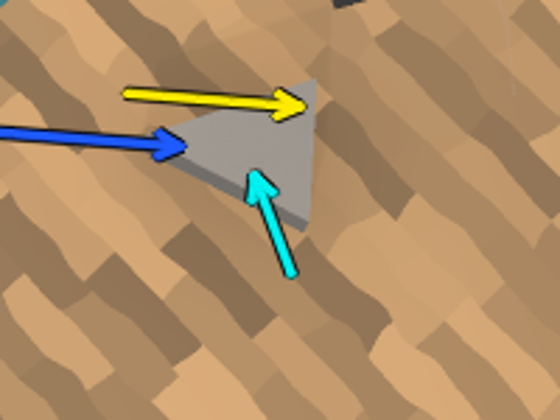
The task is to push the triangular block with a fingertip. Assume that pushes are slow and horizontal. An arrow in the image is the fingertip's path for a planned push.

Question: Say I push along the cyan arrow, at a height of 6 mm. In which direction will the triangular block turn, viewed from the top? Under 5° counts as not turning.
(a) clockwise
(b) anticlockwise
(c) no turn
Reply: b
